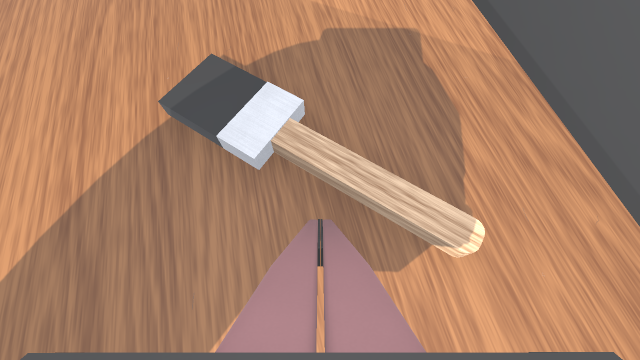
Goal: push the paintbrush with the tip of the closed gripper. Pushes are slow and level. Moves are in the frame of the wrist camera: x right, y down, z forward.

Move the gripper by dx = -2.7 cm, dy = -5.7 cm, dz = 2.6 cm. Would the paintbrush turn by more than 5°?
No

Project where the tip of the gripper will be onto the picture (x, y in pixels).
(273, 122)

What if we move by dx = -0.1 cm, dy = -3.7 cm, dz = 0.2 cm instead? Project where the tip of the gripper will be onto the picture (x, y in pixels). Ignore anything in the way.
(317, 151)
